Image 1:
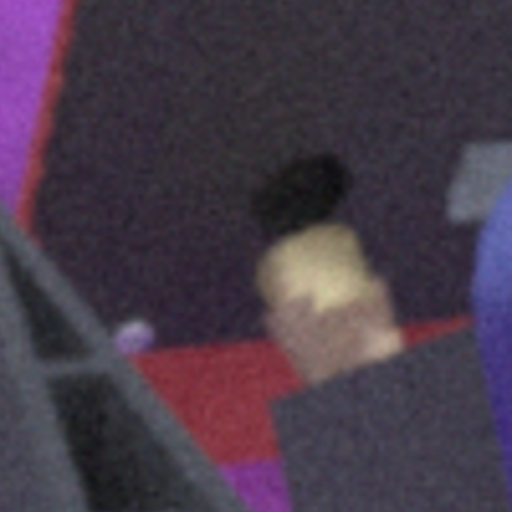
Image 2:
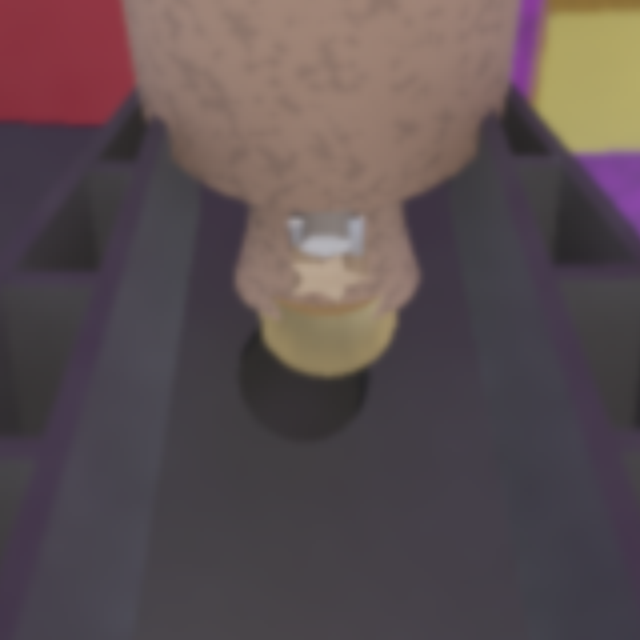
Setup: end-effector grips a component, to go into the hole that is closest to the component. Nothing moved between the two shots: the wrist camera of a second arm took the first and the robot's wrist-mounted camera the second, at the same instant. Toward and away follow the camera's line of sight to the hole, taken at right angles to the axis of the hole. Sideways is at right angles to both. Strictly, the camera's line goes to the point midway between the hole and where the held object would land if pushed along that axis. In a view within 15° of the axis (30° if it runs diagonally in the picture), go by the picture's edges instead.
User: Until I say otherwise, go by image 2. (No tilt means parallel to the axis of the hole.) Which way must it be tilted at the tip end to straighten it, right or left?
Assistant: left
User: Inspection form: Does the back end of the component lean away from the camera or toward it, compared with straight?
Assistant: The back end leans 14° away from the camera.
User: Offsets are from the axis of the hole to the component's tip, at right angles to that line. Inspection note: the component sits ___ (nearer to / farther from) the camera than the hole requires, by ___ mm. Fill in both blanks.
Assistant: Farther from, 5 mm
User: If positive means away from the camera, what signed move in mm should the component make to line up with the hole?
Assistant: -5 mm
